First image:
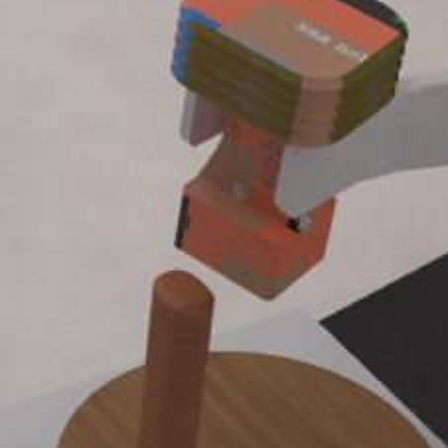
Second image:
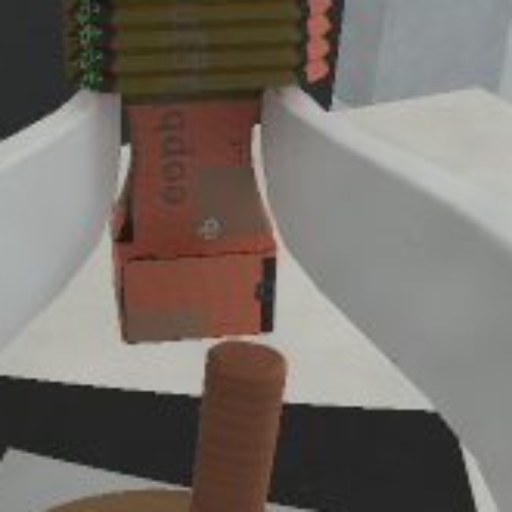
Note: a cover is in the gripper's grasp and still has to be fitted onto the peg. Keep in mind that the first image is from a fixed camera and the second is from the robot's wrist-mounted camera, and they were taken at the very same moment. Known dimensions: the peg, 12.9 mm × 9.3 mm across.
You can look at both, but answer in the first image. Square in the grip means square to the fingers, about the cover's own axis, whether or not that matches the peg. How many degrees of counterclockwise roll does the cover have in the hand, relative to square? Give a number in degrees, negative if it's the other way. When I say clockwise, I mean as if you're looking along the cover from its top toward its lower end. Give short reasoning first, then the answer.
Across its lower end, its midline runs from [200, 222] to [298, 280]
Square in the fingers, that would run from [206, 219] to [293, 284]
So it's rolled about 8° counterclockwise
So: 8
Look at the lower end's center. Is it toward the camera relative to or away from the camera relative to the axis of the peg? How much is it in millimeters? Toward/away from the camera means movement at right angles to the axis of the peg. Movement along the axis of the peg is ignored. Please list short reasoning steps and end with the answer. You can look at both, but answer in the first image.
The first image: lower end at [249, 251], peg at [184, 286]
The second image: lower end at [191, 306], peg at [247, 354]
Let g be the gap along the axis, d the offset away from the first image's camera, and s the offset to the right in the first image
s ≈ 10.7 mm
In the first image it looks 7.7 mm out along the axis: 0.79 g + 0.61 d - 0.01 s = 7.7
In the second image it looks 6.0 mm out along the axis: 0.81 g - 0.4 d - 0.42 s = 6.0
Solving: g = 11.8 mm, d = -2.4 mm
So: 2.4 mm toward
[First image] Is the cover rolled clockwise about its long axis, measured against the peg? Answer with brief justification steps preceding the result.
Across its lower end, its midline runs from [200, 222] to [298, 280]
Matched to the peg, that would run from [215, 215] to [283, 288]
So it's rolled about 20° counterclockwise
So: no
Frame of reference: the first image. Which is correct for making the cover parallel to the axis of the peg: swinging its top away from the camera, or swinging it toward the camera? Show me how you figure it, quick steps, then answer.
If it were straight, the cover would be seen about 53° from end-on
It's seen about 49° from end-on
Its top leans 53 - 49 = 4° toward the camera, so its lower end points away from the camera
So: away
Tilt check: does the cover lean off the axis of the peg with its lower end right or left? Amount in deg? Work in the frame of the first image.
3° left
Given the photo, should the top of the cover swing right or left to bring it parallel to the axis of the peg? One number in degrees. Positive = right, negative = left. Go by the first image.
-3
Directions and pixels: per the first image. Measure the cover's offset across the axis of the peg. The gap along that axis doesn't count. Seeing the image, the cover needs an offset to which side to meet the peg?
The left
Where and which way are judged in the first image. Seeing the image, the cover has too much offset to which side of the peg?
The right
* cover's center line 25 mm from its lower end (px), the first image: [270, 142]
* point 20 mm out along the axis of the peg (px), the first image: [194, 198]
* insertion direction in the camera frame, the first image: [-0.03, 0.81, 0.59]
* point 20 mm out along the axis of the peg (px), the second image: [261, 245]
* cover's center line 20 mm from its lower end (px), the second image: [191, 184]
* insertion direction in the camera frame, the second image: [-0.08, 0.93, 0.35]
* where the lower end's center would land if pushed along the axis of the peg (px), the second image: [185, 370]
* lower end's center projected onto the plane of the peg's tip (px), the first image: [242, 302]
